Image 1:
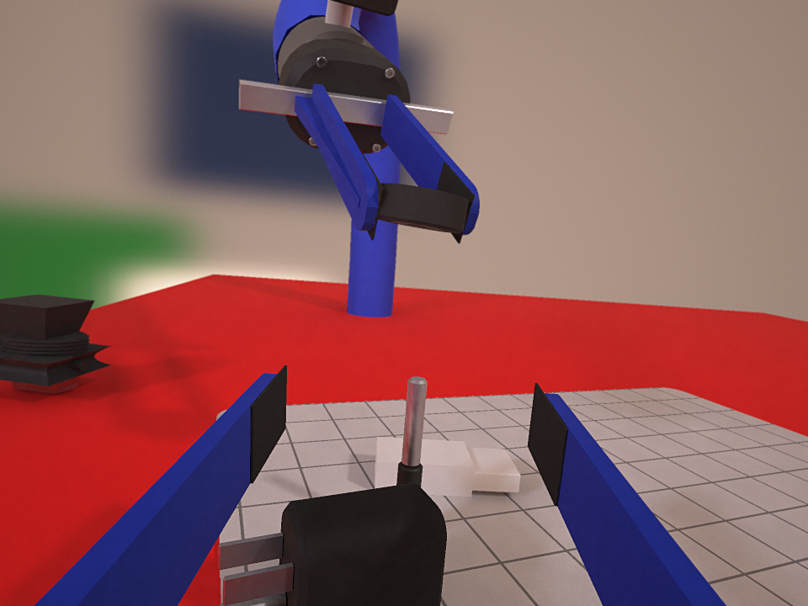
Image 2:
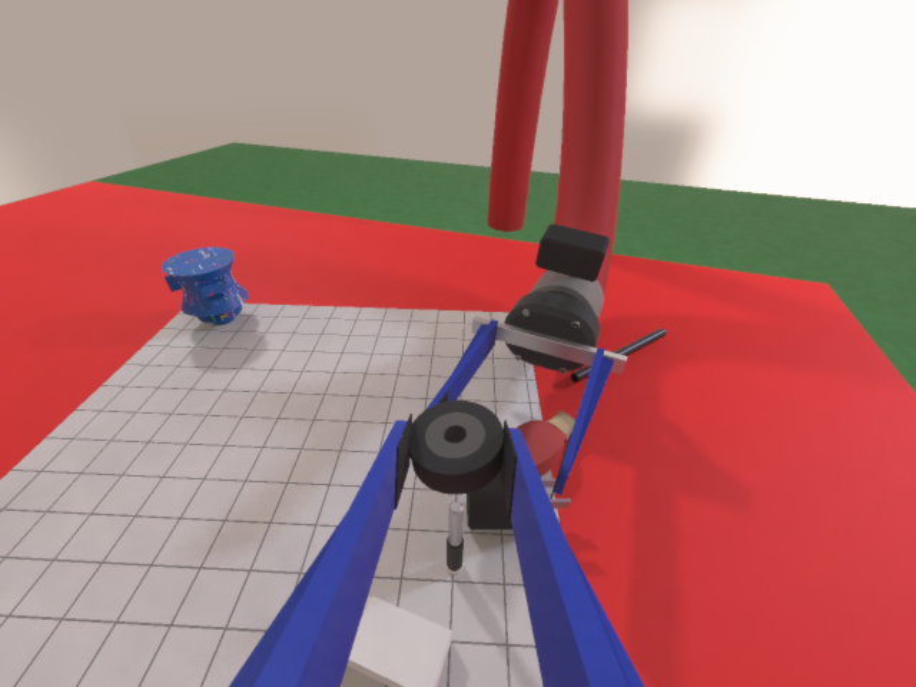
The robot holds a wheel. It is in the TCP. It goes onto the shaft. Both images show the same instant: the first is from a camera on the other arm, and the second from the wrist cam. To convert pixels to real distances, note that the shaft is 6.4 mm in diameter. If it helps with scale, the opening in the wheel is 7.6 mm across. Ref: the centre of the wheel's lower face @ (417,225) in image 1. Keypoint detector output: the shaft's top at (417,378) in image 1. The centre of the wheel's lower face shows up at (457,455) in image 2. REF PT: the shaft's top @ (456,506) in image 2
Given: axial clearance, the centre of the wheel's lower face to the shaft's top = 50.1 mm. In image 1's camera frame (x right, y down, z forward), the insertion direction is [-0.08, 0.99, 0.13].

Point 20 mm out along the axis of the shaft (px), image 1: (423,319)
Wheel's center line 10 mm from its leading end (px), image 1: (422,196)
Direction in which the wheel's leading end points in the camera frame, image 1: [-0.17, 0.98, 0.11]
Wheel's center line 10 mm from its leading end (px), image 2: (455,436)
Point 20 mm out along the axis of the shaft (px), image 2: (456,480)
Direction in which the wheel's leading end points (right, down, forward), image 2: [0.09, 0.78, 0.61]
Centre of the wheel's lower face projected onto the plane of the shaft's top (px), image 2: (455,530)
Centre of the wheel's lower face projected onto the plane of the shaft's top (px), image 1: (405,369)

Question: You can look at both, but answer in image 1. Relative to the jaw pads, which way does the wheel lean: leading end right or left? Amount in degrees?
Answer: Left, 7.6 degrees

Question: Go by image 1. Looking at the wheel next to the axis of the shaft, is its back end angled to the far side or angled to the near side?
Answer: Far side

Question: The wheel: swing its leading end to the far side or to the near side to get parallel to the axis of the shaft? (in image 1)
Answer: Far side

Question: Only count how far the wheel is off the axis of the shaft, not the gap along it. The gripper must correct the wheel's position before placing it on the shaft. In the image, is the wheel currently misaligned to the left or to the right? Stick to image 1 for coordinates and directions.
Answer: To the left

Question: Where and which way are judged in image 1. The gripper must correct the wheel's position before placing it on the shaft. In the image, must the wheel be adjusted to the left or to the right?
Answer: To the right

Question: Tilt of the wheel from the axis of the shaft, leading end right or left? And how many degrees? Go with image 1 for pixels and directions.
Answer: Left, 5.4 degrees

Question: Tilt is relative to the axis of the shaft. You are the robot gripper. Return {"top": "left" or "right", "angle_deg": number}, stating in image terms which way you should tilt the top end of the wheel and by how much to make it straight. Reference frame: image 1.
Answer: {"top": "left", "angle_deg": 5.4}

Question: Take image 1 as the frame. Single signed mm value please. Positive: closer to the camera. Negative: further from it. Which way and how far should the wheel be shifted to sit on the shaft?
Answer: 10

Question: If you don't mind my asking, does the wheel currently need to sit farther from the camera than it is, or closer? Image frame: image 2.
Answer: farther

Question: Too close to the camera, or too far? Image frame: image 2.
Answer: Too close.
